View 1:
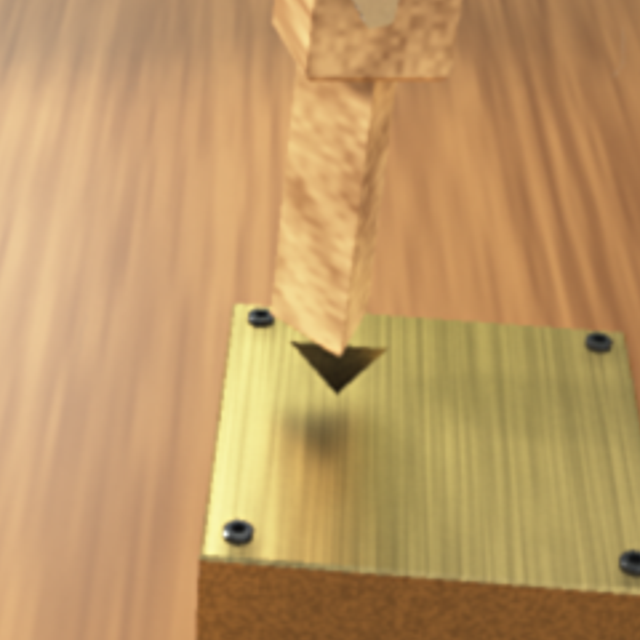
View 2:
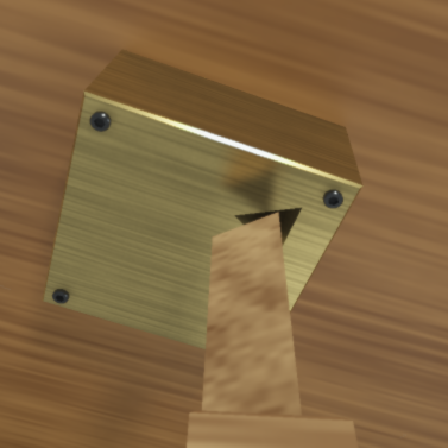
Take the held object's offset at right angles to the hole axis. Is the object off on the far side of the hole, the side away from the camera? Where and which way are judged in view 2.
No

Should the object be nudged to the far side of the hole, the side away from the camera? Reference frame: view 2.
Yes

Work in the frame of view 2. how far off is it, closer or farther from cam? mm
closer, 4.3 mm

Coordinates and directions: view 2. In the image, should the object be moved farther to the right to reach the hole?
Yes

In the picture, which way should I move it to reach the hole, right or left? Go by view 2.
right

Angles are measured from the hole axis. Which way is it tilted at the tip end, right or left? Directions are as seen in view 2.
left

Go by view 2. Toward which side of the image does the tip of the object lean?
Left

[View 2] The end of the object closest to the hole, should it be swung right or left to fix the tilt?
It should be swung right.

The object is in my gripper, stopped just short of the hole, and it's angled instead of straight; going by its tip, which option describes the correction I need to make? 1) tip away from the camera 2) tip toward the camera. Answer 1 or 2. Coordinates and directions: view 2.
1

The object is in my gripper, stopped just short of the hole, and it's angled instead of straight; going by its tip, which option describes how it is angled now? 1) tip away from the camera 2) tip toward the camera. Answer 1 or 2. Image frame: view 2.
2

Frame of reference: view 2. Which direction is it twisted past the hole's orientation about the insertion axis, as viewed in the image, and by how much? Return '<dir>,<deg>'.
counterclockwise,15
